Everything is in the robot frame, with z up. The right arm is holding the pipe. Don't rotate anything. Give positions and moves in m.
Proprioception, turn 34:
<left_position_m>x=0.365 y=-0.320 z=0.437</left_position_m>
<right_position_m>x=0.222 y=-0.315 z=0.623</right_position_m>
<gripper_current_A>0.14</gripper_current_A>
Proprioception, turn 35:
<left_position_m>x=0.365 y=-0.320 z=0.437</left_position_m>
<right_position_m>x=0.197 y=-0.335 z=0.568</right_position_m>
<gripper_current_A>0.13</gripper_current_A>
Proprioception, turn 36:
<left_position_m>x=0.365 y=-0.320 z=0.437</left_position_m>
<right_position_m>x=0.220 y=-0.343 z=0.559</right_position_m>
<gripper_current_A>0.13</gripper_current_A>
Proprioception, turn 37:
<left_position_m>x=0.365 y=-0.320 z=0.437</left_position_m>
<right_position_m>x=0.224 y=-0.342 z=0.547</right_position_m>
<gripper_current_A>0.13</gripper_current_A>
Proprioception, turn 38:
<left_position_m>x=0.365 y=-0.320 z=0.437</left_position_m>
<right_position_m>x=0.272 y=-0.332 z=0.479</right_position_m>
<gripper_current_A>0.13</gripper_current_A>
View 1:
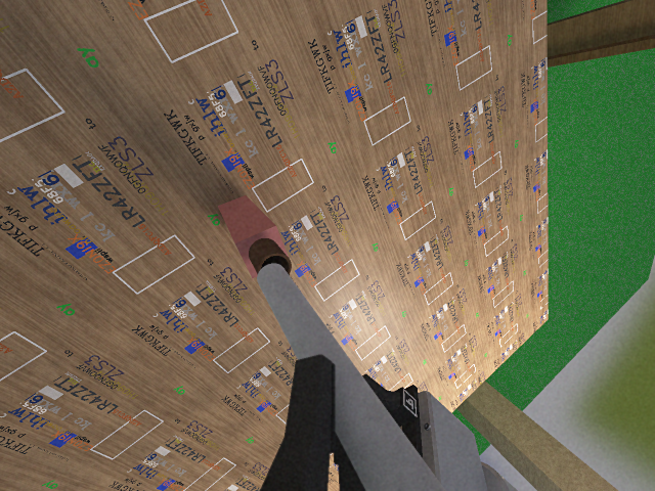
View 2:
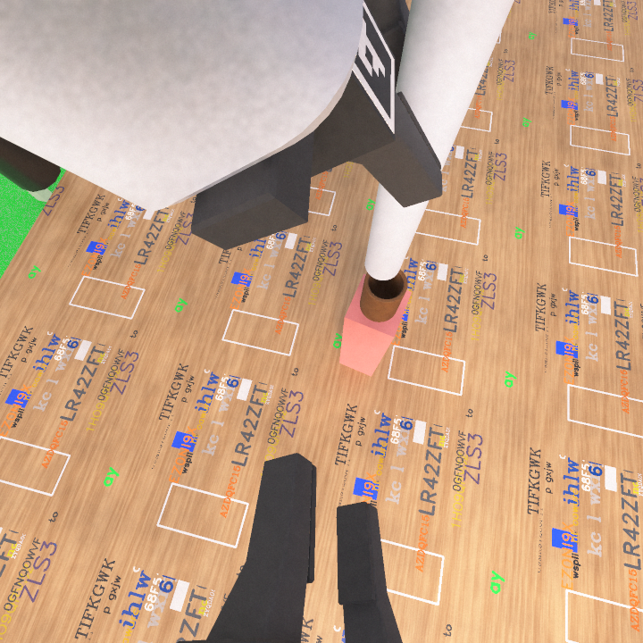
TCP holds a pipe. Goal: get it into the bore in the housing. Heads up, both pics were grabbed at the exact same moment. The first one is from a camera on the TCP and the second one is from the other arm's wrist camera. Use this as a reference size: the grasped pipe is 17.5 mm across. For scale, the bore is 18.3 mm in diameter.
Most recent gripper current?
0.13 A

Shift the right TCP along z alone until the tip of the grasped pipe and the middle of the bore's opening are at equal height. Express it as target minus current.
x=0.000 y=0.000 z=-0.011
